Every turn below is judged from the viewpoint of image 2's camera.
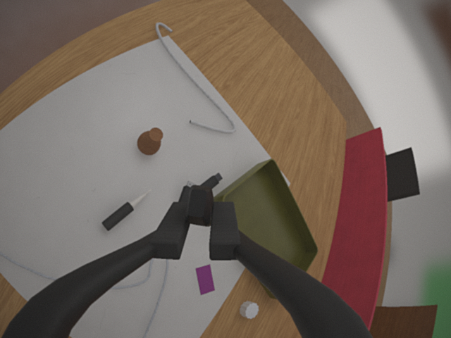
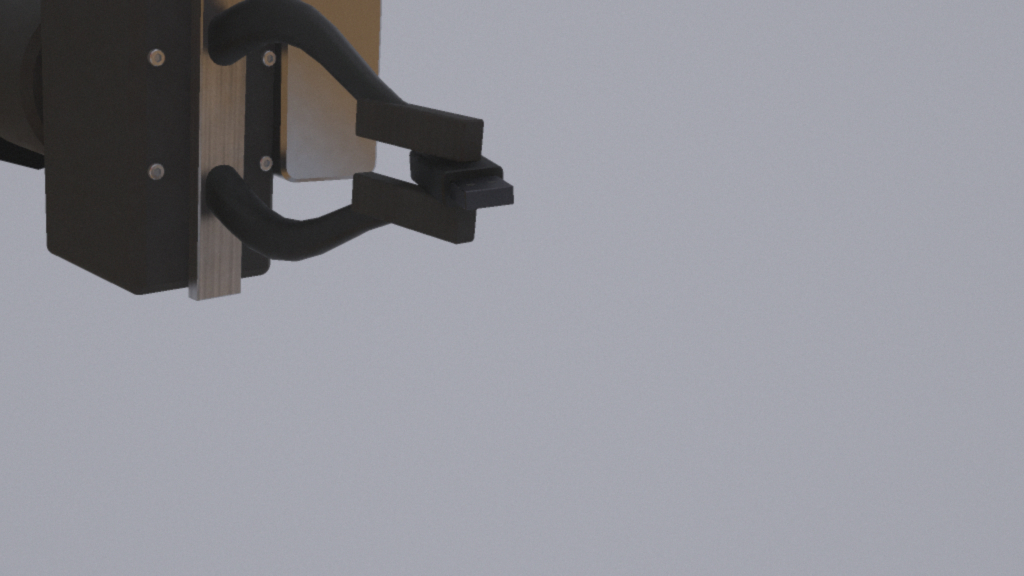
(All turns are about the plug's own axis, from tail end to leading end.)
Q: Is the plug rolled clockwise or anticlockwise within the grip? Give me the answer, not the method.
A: anticlockwise
